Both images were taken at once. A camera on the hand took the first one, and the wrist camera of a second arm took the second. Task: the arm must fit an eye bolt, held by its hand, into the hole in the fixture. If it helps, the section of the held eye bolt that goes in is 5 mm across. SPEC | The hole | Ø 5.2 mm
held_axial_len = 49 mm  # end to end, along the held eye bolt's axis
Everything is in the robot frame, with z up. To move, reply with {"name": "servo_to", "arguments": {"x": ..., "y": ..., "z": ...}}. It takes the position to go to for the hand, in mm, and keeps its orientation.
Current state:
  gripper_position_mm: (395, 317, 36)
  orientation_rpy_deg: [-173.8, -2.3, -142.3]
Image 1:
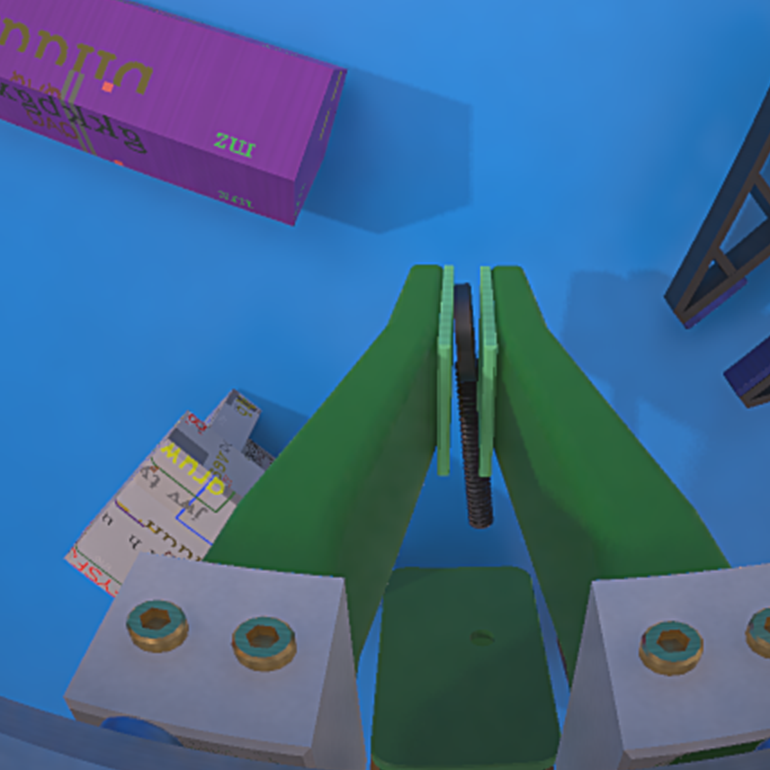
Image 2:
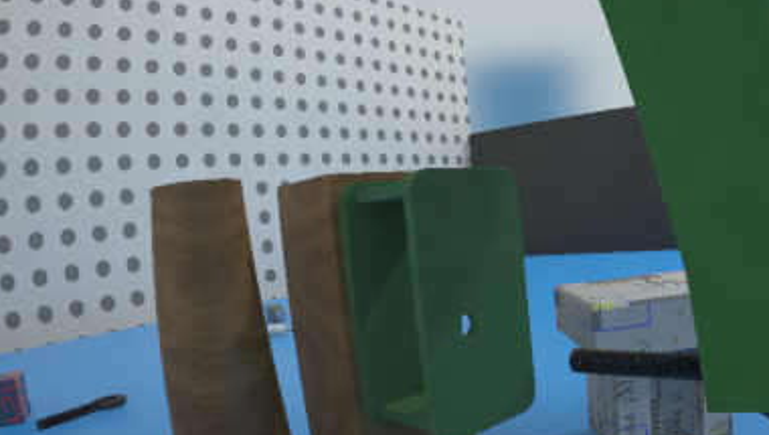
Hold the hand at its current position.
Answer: {"name": "servo_to", "arguments": {"x": 395, "y": 317, "z": 36}}
